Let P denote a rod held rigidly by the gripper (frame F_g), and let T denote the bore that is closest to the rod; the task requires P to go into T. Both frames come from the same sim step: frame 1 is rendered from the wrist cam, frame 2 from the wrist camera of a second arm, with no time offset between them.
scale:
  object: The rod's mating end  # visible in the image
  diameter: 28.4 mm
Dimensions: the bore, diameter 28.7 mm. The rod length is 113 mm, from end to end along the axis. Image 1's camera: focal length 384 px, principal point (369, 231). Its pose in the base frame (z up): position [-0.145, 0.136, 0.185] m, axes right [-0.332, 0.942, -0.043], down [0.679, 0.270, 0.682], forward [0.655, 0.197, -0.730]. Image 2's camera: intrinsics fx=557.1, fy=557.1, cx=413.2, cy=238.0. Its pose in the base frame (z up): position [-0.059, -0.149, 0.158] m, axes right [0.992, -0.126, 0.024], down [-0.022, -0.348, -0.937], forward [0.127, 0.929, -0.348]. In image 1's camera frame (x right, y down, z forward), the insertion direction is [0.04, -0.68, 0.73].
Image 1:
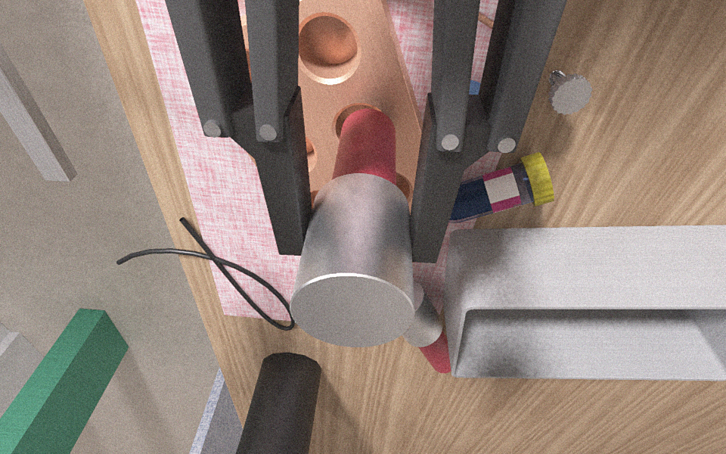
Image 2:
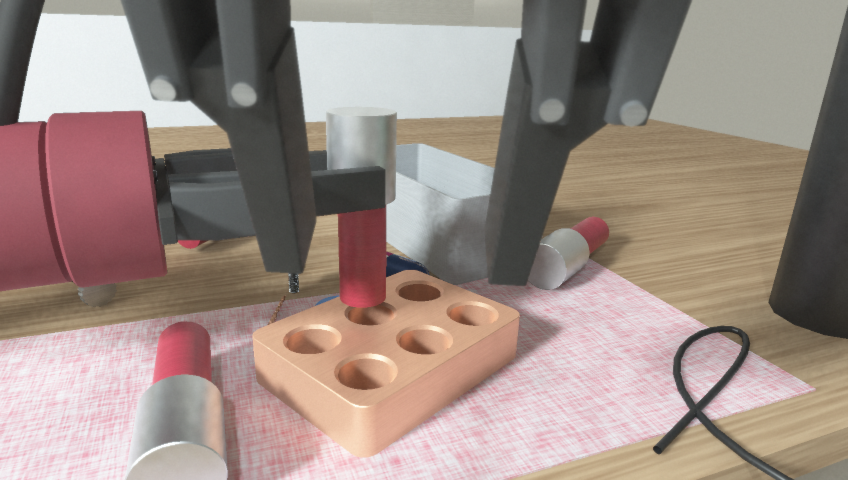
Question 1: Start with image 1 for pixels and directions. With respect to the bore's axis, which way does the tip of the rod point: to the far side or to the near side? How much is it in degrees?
0°
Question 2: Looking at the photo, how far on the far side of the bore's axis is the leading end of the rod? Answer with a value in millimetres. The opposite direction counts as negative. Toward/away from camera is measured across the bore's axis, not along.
-4
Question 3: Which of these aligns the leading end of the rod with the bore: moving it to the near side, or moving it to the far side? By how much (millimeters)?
4 mm to the far side
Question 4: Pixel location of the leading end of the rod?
(368, 134)
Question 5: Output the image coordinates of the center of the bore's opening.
(361, 131)
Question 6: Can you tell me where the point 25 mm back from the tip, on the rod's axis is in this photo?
(366, 160)
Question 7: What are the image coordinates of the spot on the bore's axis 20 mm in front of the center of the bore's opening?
(358, 150)
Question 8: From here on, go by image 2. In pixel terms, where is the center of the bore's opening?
(370, 312)
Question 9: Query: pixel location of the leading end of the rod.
(362, 296)
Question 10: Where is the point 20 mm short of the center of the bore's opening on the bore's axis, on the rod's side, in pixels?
(370, 282)
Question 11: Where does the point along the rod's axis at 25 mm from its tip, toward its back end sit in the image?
(362, 259)
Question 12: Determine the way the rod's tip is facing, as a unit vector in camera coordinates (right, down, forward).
[-0.02, 0.94, 0.35]
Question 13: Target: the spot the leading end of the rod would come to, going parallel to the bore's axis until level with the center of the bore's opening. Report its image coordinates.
(363, 310)
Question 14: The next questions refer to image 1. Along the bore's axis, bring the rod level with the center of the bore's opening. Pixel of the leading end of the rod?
(369, 125)
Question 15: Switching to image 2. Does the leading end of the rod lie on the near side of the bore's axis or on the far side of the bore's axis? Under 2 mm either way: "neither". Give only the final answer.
far side
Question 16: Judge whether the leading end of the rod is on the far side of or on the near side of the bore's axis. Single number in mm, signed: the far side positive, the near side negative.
3
